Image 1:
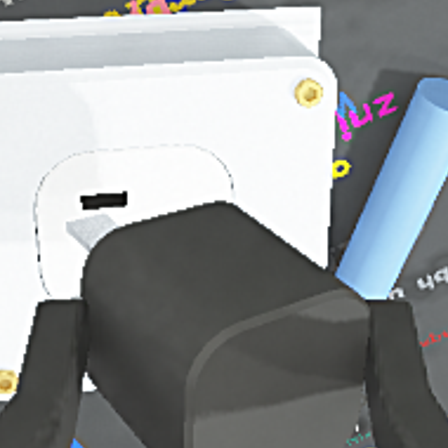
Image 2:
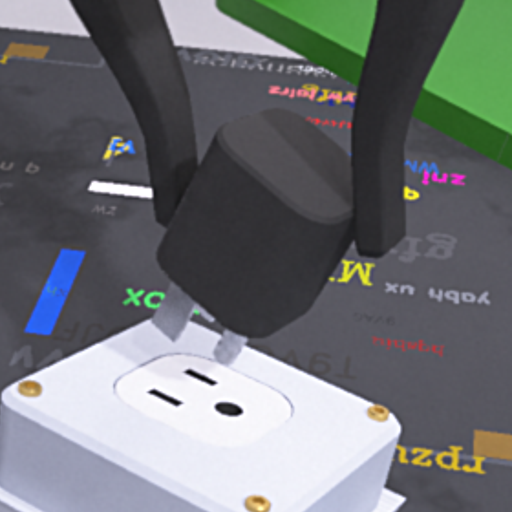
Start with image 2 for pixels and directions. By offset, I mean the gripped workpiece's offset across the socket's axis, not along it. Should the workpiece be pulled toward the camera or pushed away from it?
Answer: pulled

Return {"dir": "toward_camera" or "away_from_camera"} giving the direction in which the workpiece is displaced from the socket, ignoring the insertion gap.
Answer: {"dir": "away_from_camera"}

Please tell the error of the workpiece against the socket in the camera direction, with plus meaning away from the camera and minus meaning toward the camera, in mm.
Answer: +4.7 mm

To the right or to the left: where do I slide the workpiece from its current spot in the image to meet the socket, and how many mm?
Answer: To the right, 2.8 mm

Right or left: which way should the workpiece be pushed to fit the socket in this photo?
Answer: It should be pushed to the right.

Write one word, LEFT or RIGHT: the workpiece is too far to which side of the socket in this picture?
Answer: LEFT

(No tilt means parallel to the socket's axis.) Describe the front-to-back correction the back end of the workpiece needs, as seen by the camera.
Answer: Leaning away from the camera

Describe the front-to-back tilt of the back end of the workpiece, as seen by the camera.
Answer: Leaning toward the camera

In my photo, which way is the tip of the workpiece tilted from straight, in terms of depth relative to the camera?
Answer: Away from the camera

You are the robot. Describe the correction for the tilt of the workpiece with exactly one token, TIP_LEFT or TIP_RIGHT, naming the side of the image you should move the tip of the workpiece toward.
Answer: TIP_RIGHT

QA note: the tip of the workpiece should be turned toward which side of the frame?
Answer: Right
